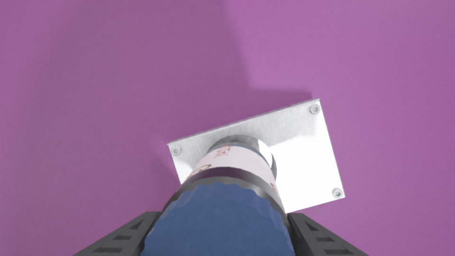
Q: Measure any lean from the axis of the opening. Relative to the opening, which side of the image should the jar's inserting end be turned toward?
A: Left
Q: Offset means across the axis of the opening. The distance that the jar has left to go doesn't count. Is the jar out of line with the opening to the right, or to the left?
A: left
